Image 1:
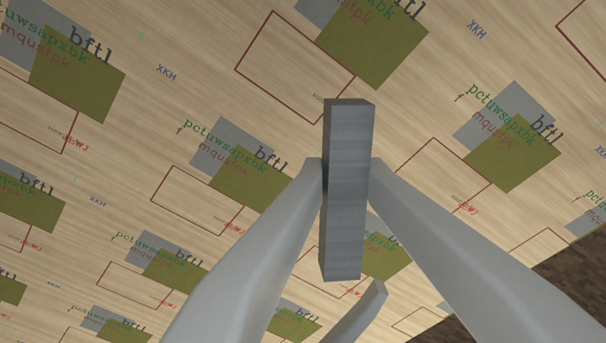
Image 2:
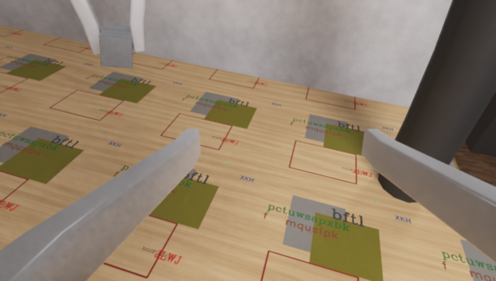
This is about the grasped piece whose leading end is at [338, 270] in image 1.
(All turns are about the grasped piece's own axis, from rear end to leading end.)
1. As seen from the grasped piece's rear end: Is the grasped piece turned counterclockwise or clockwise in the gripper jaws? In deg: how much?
Counterclockwise, 8.9°
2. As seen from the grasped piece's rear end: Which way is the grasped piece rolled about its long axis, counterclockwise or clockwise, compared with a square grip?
Counterclockwise
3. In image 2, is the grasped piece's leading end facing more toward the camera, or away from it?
Toward
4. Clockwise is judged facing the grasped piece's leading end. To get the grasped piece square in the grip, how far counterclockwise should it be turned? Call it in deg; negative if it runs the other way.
8.9
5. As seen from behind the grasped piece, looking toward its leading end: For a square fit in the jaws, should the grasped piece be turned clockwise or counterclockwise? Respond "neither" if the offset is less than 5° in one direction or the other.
Clockwise
